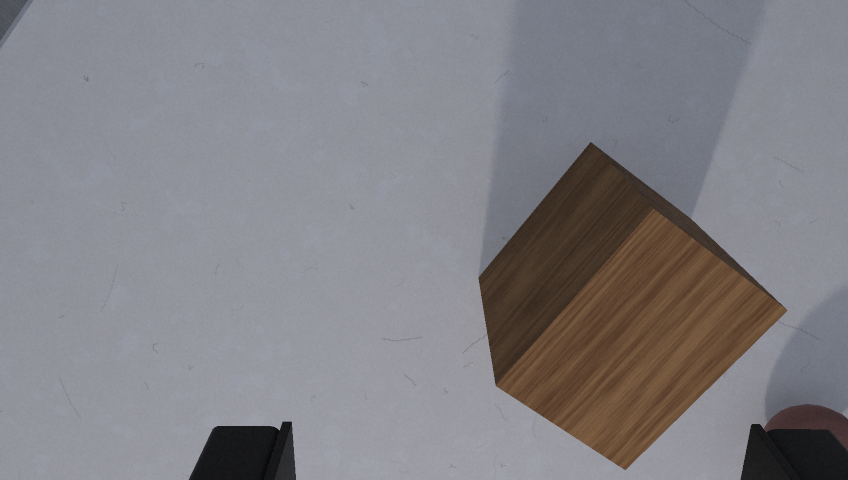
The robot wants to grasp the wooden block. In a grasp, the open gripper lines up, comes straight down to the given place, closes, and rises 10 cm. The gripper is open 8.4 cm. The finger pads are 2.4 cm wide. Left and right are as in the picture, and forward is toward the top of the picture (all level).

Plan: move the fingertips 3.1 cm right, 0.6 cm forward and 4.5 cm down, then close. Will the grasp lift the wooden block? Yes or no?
Yes

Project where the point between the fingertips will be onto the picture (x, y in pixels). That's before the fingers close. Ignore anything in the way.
(622, 333)

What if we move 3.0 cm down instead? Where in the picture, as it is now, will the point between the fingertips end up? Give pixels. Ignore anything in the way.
(502, 388)

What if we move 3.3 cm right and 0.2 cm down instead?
(688, 470)
